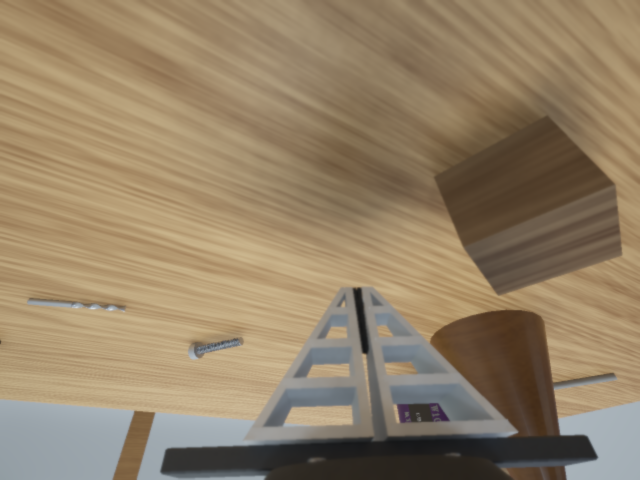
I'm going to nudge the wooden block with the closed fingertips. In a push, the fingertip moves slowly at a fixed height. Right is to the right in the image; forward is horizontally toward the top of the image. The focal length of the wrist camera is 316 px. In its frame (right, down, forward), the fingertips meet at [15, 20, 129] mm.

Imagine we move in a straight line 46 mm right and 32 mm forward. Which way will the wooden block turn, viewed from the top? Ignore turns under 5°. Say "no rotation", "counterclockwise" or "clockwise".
clockwise

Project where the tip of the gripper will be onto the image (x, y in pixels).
[502, 236]

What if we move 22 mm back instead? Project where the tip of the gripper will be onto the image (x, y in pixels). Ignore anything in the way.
[352, 314]

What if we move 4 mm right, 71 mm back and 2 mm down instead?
[351, 351]

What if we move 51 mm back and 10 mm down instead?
[346, 323]

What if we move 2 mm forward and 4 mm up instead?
[358, 295]

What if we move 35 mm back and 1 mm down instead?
[349, 325]
